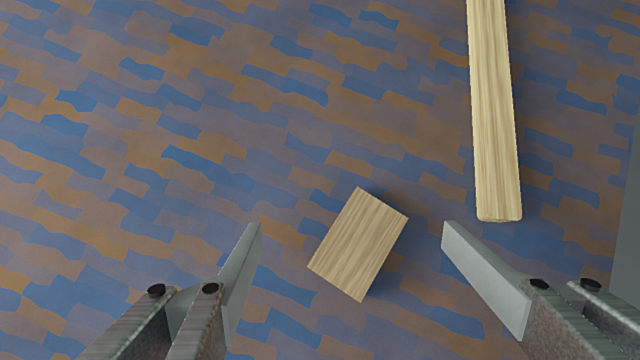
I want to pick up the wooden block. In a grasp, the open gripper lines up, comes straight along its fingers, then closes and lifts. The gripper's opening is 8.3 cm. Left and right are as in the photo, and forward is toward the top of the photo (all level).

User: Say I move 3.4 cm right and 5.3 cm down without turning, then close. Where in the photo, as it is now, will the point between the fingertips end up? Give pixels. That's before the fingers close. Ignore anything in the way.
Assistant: (395, 238)

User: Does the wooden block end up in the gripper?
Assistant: No

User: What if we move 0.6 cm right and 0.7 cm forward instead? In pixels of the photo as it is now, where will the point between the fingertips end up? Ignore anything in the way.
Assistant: (365, 220)

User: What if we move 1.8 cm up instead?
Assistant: (358, 234)

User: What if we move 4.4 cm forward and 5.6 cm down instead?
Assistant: (340, 173)

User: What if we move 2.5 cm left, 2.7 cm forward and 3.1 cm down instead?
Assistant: (301, 189)

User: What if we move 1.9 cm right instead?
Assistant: (394, 235)

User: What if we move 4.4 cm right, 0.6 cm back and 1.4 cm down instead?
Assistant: (435, 249)

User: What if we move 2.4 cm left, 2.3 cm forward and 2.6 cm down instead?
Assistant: (304, 194)
